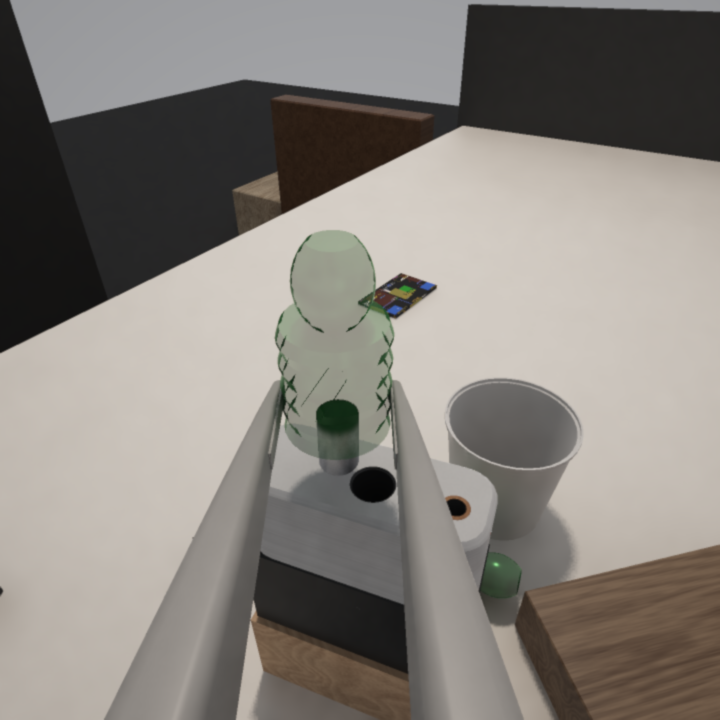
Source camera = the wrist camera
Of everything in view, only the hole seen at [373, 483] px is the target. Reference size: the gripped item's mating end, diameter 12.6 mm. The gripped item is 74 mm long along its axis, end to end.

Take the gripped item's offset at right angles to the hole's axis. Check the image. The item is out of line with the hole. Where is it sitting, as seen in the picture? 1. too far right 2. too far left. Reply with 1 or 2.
2

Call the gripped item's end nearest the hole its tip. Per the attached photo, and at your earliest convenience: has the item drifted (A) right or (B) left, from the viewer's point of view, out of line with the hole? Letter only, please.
B

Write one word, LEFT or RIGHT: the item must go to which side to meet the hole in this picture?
RIGHT

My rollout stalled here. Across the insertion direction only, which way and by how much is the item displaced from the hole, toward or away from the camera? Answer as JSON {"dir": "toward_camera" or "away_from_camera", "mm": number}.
{"dir": "away_from_camera", "mm": 2.9}

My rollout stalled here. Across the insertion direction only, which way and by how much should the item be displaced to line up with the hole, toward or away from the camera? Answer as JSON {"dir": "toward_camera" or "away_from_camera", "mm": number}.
{"dir": "toward_camera", "mm": 2.9}
